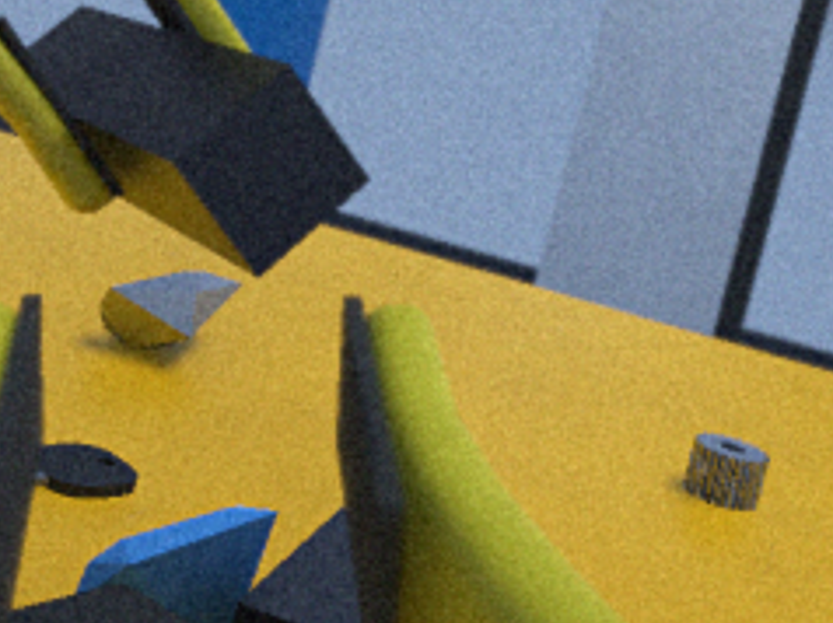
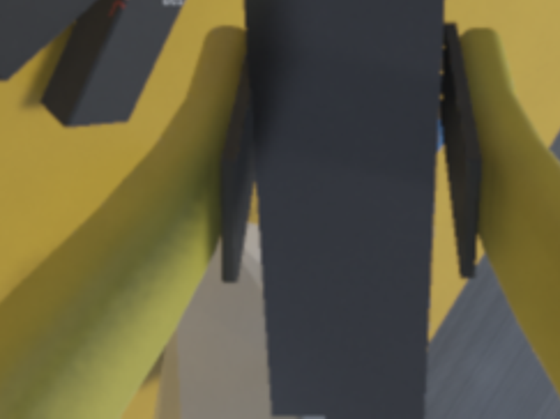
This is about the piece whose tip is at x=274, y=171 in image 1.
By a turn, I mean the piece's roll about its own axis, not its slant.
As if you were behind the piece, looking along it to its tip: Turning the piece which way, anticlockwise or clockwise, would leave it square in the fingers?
anticlockwise
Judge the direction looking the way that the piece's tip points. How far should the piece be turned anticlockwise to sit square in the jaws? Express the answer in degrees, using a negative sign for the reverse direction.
5.0
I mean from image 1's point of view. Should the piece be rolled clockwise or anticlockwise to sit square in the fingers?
clockwise
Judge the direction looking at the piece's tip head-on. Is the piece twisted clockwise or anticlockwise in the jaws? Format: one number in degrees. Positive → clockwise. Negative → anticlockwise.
-5.0
